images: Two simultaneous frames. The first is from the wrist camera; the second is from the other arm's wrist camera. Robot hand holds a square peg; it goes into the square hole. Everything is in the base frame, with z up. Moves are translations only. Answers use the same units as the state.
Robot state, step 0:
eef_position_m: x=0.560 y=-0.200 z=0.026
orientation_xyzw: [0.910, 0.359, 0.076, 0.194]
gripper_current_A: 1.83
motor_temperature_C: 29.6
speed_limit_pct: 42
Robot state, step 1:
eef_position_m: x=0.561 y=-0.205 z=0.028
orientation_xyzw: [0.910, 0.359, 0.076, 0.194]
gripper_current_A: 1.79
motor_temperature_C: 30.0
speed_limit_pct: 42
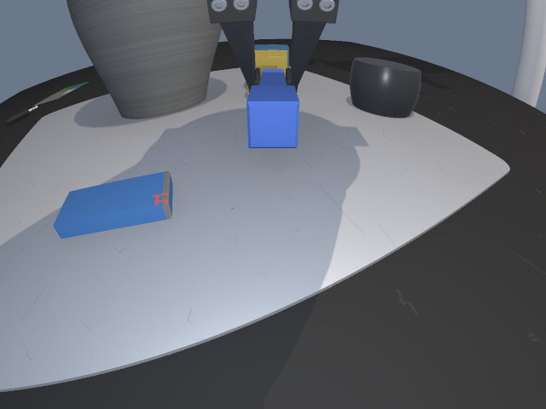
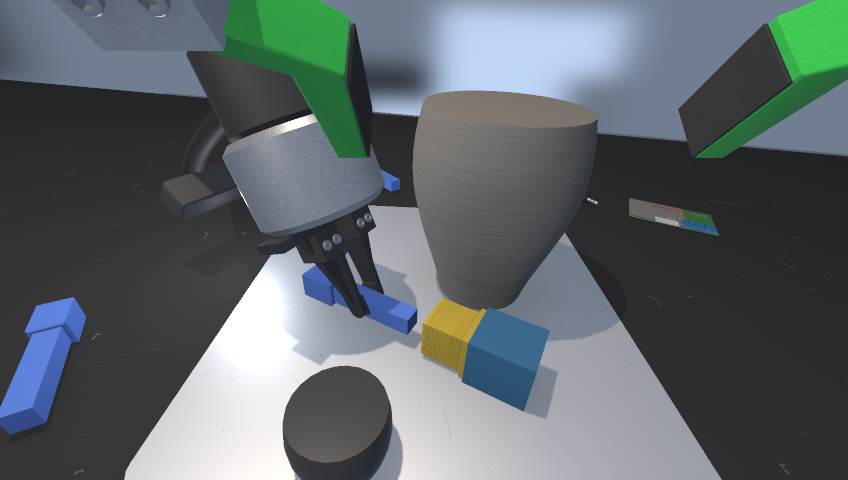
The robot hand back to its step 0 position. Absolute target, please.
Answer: x=0.560 y=-0.200 z=0.026

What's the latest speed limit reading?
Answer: 42%
